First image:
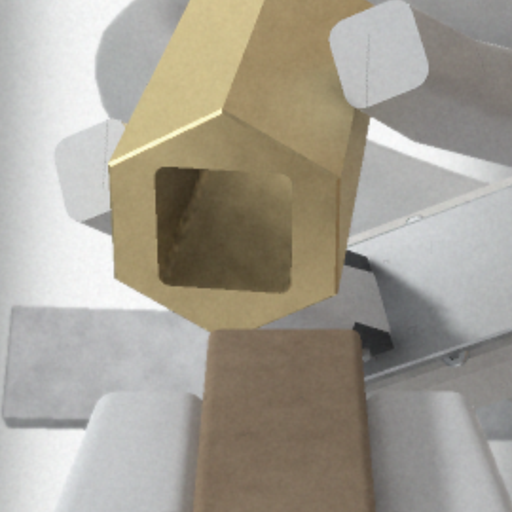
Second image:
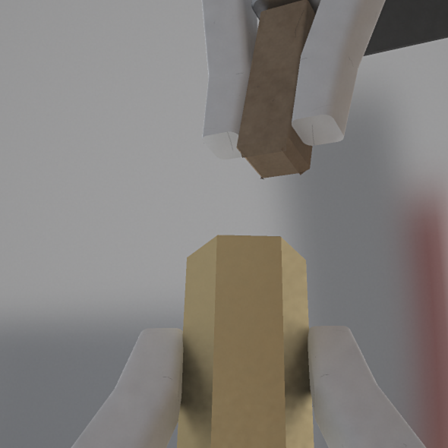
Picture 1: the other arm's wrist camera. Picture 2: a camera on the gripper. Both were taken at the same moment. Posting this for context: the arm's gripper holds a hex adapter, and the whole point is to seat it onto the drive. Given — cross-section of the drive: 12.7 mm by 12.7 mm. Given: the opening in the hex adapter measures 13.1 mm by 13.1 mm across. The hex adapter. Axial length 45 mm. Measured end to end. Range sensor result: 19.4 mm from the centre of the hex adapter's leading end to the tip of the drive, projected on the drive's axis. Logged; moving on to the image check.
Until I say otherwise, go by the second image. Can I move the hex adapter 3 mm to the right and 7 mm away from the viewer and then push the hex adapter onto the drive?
Not yet. That move goes the wrong way. Tilt the hex adapter's rear end 7.9° to the left, pivoting on its leading end. Move the hex adapter 3 mm to the right and 7 mm toward the viewer. Then push it straight on.
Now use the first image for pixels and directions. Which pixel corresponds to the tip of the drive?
(284, 382)
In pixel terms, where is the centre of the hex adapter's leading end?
(223, 231)
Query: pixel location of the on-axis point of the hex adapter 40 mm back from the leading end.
(278, 66)
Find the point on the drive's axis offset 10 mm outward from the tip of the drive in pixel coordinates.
(284, 325)
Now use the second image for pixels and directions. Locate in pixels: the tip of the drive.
(272, 165)
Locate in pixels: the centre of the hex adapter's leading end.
(246, 257)
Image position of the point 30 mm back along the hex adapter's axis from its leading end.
(245, 400)
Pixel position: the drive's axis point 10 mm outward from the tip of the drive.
(266, 205)
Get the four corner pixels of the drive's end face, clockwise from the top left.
(240, 155), (284, 148), (303, 174), (261, 180)
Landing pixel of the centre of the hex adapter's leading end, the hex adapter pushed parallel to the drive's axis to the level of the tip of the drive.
(258, 180)
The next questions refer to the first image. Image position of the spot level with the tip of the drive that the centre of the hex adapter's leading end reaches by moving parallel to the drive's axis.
(215, 332)
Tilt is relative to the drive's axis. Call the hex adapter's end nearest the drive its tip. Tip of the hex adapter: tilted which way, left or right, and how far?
7.1° to the left
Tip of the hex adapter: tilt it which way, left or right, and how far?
7.1° to the right
